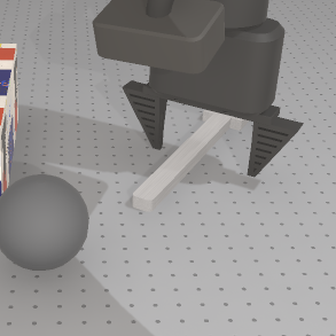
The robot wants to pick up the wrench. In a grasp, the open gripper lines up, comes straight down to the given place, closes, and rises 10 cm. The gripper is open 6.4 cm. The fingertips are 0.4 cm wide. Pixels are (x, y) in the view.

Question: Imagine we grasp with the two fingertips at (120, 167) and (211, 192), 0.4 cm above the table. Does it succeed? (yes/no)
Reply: yes
